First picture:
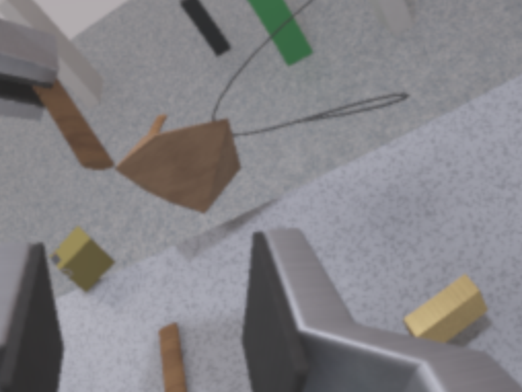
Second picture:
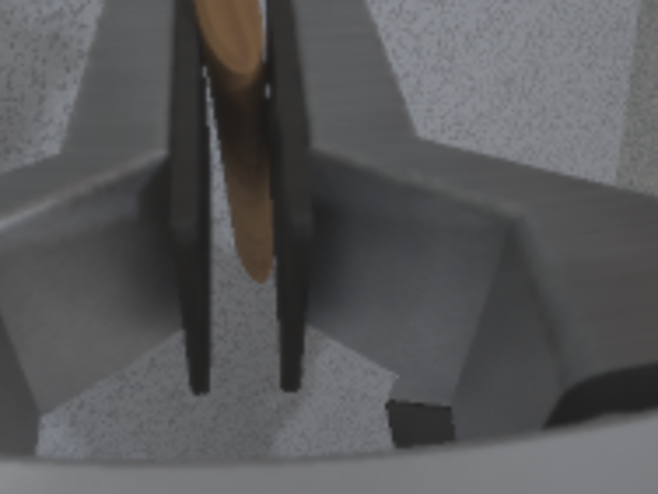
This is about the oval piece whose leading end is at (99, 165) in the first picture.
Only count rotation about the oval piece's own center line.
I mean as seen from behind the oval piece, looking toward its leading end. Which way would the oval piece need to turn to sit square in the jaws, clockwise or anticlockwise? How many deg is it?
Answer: Clockwise, 11°
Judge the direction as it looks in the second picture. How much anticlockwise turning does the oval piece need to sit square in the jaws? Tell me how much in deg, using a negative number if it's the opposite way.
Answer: -11
